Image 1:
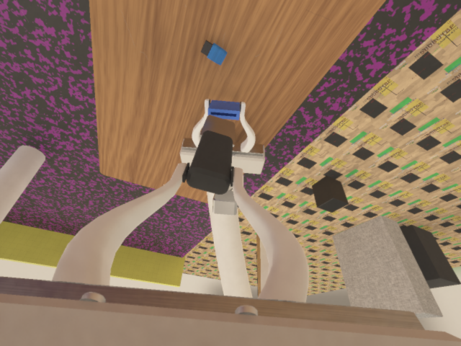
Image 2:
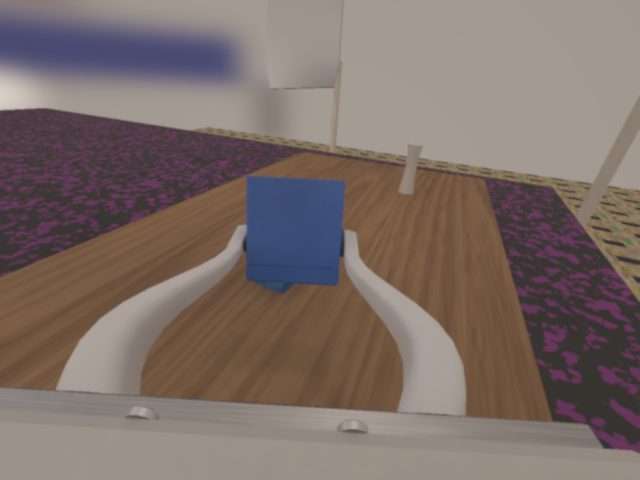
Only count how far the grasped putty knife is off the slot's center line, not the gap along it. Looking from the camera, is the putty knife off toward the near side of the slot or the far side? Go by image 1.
Near side

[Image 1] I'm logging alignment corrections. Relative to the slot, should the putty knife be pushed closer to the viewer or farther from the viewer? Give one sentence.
It should be pushed farther from the viewer.

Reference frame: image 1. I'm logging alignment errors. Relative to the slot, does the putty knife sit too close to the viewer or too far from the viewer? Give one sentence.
It sits too close to the viewer.

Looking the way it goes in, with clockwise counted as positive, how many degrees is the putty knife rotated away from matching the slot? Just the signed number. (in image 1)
+13

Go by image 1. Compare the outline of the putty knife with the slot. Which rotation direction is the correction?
Counterclockwise

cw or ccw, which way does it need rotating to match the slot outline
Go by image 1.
ccw

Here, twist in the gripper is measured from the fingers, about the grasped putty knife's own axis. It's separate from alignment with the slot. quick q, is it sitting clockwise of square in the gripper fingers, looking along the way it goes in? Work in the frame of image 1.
yes

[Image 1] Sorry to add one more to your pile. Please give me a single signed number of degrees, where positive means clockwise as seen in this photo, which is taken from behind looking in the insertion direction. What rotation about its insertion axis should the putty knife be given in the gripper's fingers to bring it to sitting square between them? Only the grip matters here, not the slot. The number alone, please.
-13

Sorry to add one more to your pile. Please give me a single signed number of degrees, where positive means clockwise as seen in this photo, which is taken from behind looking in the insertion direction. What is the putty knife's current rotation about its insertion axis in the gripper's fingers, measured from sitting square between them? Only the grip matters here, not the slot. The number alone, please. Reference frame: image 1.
13
